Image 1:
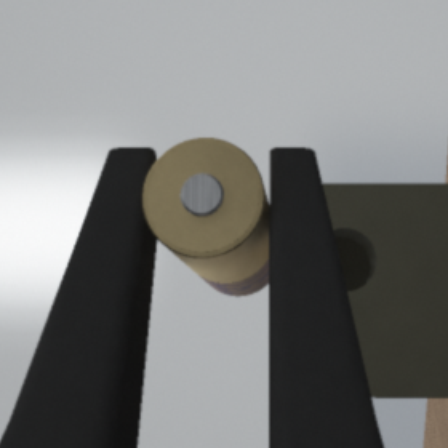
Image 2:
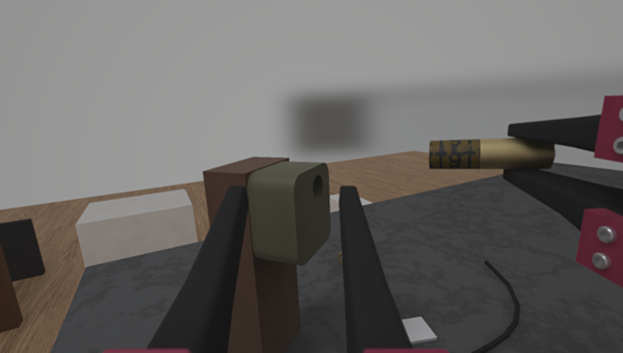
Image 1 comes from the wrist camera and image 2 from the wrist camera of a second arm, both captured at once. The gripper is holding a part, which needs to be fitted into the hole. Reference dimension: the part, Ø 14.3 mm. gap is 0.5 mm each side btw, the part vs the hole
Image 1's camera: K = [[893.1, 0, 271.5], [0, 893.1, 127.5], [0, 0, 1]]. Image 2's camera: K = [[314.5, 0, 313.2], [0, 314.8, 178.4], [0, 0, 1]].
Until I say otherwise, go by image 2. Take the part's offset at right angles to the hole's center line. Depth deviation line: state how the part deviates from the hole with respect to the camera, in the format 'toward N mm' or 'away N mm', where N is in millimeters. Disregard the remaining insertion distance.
toward 10.9 mm
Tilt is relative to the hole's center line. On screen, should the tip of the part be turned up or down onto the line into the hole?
up
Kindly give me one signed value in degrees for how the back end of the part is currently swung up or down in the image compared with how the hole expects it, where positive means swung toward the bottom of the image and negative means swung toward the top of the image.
-2°
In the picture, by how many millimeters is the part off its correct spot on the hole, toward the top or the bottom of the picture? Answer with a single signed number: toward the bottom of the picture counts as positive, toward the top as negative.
-20.4 mm
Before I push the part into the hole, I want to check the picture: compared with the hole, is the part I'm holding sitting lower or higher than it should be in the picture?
higher
